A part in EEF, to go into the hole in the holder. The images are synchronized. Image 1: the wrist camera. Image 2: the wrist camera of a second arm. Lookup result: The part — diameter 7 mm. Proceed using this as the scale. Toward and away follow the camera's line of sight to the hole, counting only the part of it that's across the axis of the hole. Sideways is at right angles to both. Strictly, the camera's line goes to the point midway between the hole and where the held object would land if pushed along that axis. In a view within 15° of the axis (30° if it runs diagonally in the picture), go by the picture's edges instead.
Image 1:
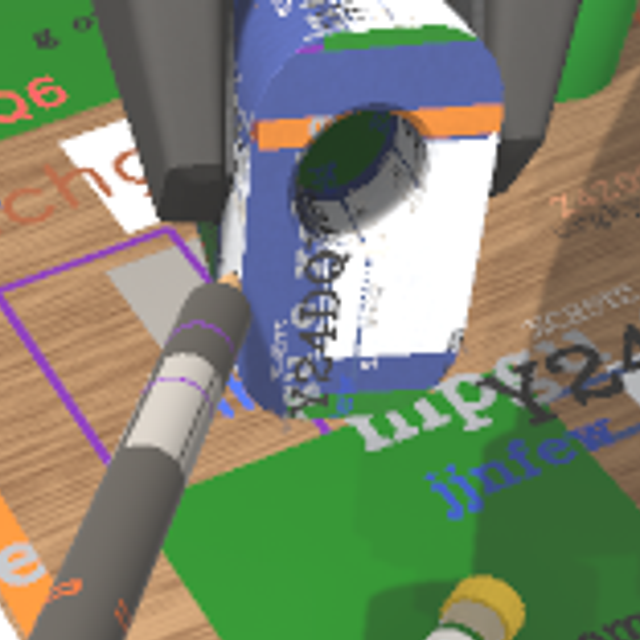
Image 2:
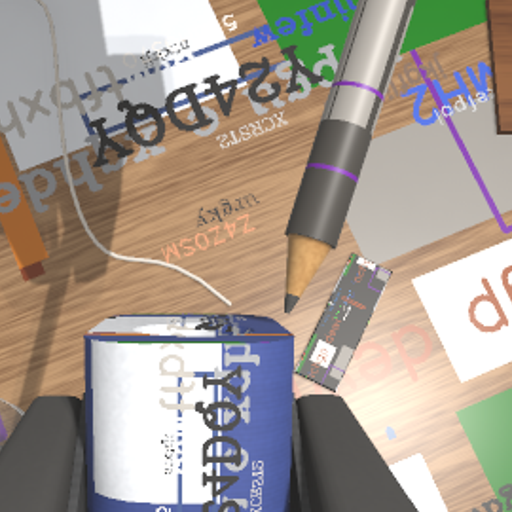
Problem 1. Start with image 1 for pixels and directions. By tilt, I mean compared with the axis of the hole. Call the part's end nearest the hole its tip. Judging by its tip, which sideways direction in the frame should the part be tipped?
Left
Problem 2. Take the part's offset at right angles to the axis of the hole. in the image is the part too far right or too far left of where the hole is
too far left
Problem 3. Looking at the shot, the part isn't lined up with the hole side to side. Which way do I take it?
Right
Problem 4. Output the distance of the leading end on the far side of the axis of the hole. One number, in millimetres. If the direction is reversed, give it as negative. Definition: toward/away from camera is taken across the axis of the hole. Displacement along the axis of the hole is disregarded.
0.5
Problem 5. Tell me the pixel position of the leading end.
(235, 273)
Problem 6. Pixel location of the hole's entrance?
(363, 186)
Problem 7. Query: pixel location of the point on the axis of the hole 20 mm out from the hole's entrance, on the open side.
(401, 256)
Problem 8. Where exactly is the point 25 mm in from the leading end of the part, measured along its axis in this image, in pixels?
(184, 391)
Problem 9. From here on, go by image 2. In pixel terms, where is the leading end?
(286, 313)
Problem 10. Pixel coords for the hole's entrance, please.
(193, 329)
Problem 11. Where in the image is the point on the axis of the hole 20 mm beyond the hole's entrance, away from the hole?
(194, 161)
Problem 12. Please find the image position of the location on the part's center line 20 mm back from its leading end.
(334, 166)
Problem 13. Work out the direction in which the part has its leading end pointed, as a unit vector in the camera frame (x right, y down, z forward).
[-0.30, 0.95, 0.08]
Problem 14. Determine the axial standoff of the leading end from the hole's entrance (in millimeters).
1.5
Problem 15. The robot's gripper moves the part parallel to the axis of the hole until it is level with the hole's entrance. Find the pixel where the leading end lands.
(286, 324)
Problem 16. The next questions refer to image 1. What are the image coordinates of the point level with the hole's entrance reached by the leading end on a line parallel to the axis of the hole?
(233, 268)
